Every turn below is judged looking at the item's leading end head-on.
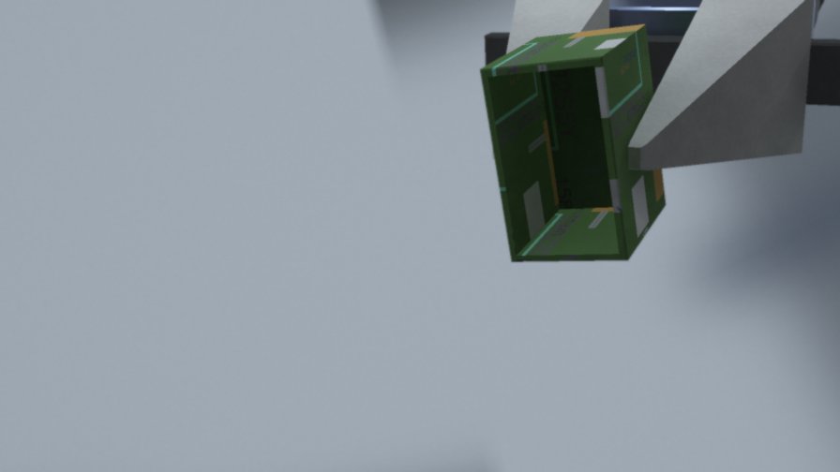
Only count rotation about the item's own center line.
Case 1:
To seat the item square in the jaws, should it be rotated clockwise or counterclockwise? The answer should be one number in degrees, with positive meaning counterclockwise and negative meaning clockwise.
-8
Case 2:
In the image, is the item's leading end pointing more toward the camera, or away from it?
toward
